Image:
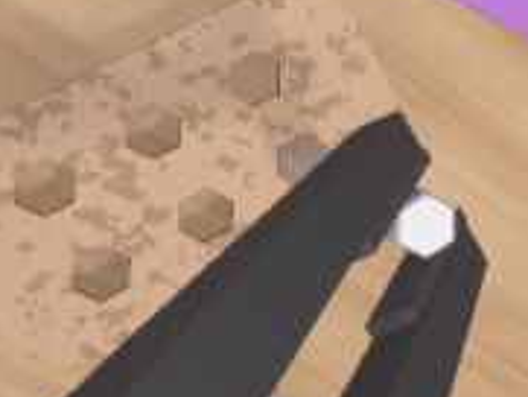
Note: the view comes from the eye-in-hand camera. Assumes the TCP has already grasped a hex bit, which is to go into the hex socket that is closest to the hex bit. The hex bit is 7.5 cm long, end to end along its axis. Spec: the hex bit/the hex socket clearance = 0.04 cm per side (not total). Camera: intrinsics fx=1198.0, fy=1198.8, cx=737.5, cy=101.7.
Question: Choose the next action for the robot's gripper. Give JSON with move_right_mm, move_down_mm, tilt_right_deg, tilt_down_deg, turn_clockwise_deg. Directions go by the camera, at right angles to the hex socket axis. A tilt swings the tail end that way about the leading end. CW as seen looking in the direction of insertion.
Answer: {"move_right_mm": 0.2, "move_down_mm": 0.0, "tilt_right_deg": 0, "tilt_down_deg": 0, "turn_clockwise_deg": 2}
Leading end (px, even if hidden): (303, 161)
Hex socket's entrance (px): (303, 161)
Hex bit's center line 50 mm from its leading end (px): (375, 199)
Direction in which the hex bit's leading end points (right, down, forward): [-0.52, -0.07, 0.85]
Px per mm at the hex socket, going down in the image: 5.5
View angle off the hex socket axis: 13.2 deg
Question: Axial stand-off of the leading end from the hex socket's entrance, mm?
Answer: Can't tell exactly from nearly end-on: about 0 to 5 mm. A side view would help.
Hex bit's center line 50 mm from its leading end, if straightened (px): (375, 199)
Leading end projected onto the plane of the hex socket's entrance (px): (302, 161)
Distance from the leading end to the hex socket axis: 0 mm
